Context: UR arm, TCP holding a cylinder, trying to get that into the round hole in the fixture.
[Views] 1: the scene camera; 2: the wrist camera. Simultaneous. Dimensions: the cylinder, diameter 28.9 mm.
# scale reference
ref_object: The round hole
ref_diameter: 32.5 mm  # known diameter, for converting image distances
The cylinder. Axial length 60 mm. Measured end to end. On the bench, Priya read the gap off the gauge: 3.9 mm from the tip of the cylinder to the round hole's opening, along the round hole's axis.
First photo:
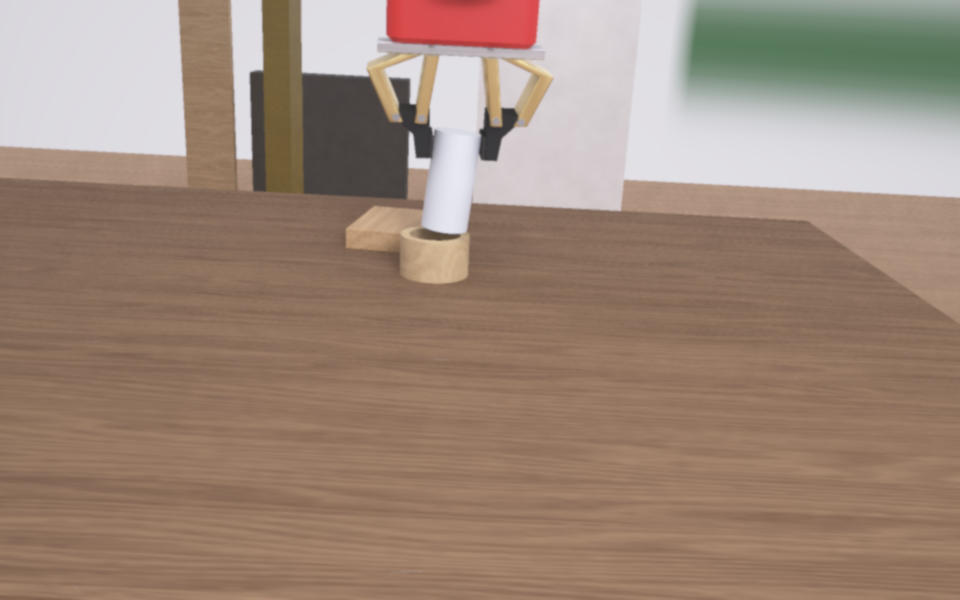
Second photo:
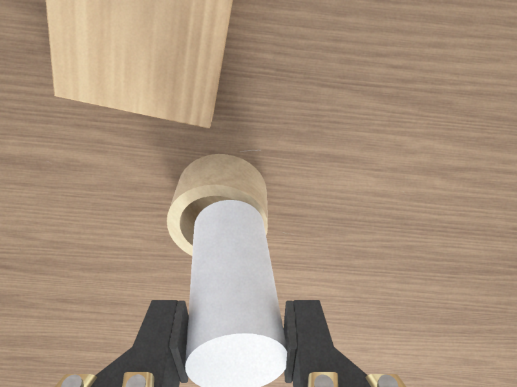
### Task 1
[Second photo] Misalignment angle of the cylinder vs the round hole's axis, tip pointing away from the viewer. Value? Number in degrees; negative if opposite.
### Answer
1.2
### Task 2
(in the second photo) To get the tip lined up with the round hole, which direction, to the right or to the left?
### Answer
Left
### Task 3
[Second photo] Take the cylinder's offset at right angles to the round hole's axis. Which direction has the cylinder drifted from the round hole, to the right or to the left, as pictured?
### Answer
It has drifted to the right.
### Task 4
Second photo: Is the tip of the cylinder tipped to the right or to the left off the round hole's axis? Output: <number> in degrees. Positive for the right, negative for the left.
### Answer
-5.9
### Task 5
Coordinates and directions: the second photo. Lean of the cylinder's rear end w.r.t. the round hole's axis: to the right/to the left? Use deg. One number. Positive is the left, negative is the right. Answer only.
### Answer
-5.9
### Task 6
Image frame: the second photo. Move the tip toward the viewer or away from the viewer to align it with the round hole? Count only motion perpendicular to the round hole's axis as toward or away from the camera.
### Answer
Away
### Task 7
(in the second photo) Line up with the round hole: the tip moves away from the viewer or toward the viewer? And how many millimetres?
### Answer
3 mm away
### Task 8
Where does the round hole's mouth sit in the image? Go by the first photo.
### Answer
(435, 234)
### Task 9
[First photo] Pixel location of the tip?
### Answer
(443, 227)
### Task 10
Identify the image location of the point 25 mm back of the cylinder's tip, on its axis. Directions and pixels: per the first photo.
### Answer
(449, 188)
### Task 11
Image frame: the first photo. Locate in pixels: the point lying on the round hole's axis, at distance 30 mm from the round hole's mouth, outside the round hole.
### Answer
(437, 186)
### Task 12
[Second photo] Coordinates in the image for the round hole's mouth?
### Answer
(217, 226)
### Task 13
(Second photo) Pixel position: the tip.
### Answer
(229, 228)
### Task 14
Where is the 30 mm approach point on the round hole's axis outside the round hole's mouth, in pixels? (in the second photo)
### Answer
(209, 280)
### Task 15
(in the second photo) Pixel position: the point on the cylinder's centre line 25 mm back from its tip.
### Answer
(232, 272)
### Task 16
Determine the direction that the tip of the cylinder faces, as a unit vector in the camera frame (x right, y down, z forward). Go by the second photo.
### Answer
[-0.11, -0.56, 0.82]
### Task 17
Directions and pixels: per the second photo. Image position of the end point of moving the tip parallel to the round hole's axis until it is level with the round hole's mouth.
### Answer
(229, 222)
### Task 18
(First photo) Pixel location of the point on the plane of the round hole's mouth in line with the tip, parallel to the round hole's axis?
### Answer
(443, 233)
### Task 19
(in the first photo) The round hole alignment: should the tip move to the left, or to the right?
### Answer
Left
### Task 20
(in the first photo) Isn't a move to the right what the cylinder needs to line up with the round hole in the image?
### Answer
No
